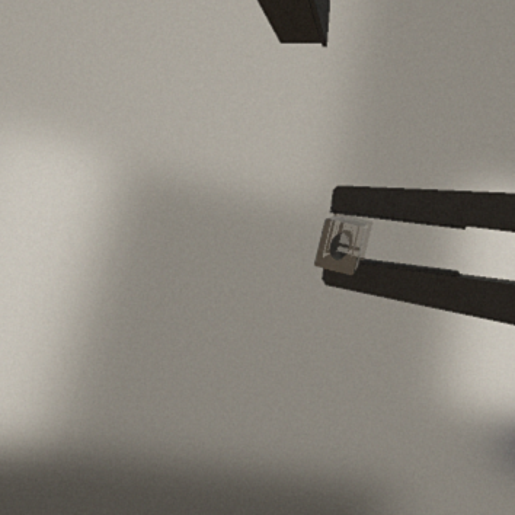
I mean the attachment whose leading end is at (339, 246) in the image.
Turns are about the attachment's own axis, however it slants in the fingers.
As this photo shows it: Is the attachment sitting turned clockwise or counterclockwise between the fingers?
Clockwise
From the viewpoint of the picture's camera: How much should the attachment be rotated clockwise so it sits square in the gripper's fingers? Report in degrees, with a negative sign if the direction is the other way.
-7
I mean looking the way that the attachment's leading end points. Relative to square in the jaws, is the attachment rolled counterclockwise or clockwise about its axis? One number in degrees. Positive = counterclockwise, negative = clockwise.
7
